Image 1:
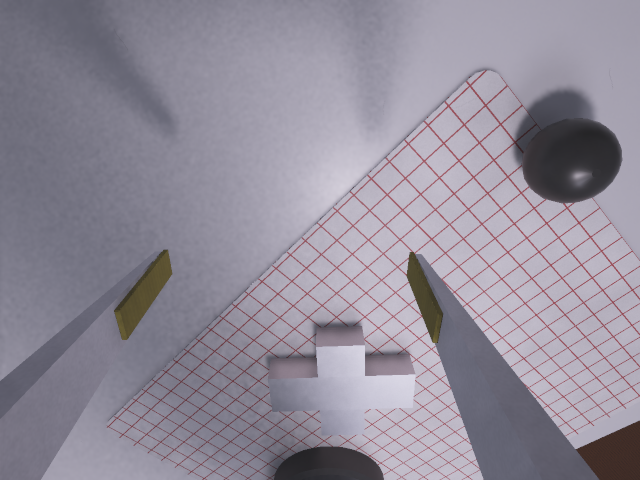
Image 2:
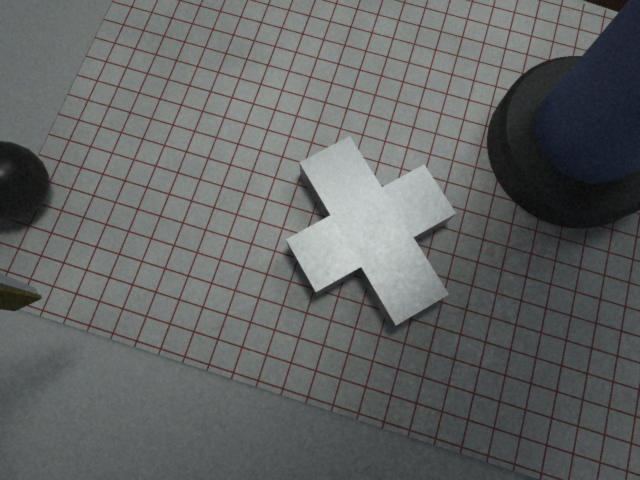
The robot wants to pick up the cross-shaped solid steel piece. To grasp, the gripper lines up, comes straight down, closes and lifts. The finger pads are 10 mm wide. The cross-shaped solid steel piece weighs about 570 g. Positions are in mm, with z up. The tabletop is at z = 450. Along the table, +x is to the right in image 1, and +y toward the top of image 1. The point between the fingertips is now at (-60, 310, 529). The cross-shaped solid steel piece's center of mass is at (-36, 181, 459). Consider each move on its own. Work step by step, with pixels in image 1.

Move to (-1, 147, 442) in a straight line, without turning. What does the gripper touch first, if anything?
Path of the gripper's tip: (289, 262) to (385, 397)
Height above the table: 79 mm to -8 mm
After 136 mm, a finger hits the cross-shaped solid steel piece at (303, 380).
Answer: The cross-shaped solid steel piece

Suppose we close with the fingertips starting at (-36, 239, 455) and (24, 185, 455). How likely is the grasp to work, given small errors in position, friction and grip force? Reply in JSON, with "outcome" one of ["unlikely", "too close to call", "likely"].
Open fingertips: (341, 305) and (430, 373)
Their height above the table: 5 mm
Way in: clear.
The fingers overlap it by 13 mm from their tips.
They meet a corner or a slope.
That's too steep for friction to hold.
Answer: {"outcome": "unlikely"}

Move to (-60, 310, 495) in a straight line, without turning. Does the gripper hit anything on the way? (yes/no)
Path of the gripper's tip: (289, 262) to (295, 223)
Height above the table: 79 mm to 45 mm
Nothing is in the way.
Answer: no
